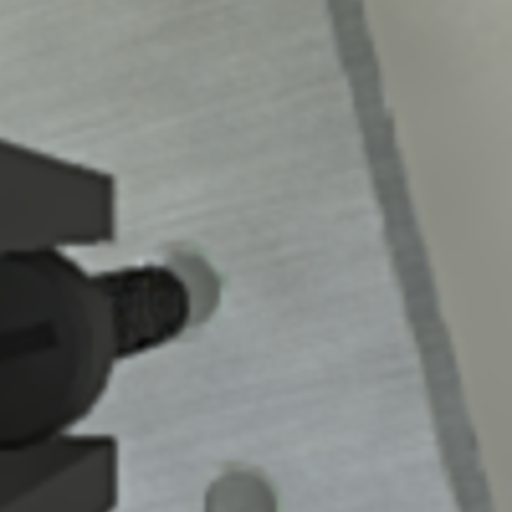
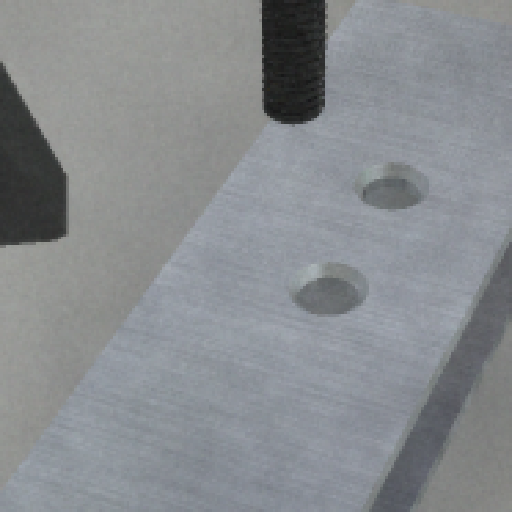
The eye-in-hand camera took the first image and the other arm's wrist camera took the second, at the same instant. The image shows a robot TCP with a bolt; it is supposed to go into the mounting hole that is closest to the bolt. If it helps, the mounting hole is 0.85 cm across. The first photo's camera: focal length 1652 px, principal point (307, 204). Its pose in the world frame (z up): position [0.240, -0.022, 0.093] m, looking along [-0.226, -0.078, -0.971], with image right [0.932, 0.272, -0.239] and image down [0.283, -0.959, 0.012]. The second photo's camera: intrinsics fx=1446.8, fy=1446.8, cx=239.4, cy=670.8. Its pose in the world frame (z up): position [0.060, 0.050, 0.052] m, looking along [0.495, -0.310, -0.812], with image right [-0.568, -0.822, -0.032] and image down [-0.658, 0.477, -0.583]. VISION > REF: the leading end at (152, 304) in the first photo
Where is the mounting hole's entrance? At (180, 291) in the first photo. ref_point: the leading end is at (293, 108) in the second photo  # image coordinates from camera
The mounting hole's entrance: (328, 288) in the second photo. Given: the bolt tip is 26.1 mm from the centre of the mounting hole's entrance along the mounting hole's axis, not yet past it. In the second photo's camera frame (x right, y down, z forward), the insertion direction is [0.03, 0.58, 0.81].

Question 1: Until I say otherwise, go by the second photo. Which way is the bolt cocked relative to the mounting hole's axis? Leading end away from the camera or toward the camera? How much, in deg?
toward, 1°
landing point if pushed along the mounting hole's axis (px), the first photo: (230, 288)
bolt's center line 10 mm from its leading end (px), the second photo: (293, 33)
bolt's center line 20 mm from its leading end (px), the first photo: (75, 326)
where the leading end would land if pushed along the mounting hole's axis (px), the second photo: (293, 273)
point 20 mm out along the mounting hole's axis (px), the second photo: (331, 164)
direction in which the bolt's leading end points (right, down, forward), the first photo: [0.23, -0.03, 0.97]
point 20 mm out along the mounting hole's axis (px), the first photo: (117, 303)
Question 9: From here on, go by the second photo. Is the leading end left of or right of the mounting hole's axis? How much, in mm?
left, 5 mm
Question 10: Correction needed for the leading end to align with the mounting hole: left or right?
right
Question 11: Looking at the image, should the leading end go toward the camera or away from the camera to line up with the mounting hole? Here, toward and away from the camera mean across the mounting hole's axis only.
toward
